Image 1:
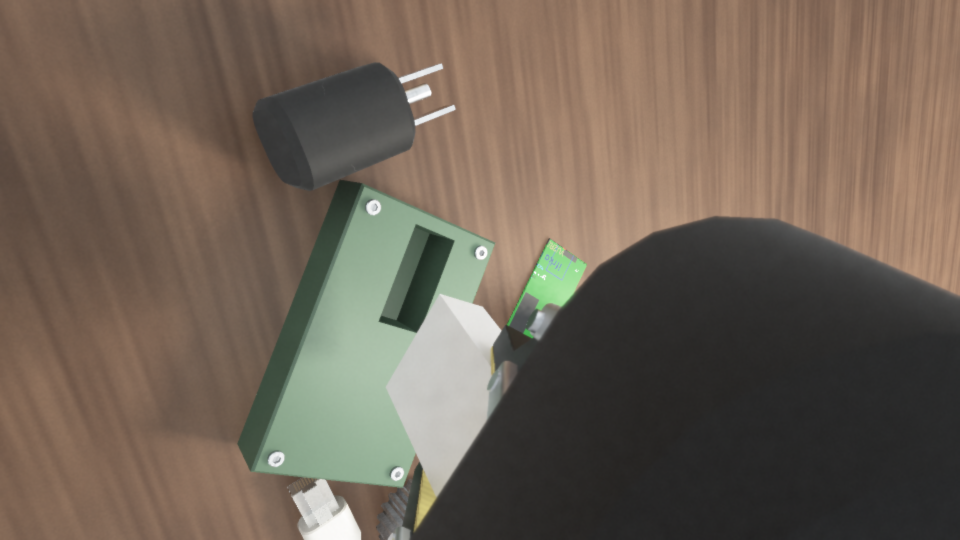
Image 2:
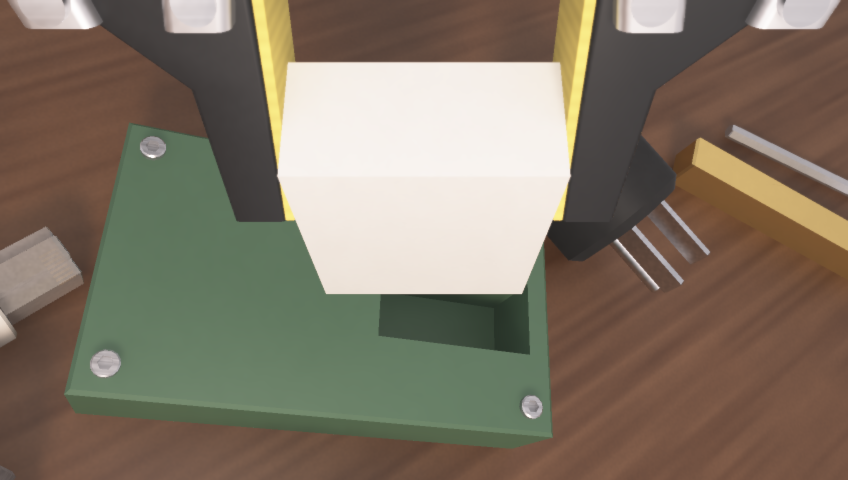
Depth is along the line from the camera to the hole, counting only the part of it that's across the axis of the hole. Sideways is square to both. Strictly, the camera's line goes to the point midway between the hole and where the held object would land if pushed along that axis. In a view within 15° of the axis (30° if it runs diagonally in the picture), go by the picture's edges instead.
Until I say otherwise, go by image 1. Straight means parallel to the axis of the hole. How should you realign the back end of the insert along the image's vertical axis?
Tilt it up

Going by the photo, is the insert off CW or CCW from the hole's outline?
It's off 1.9° CCW.

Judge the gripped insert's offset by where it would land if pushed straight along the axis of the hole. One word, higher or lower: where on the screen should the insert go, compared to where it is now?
higher

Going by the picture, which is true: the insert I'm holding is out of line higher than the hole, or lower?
lower

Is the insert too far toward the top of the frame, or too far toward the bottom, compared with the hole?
Too far toward the bottom
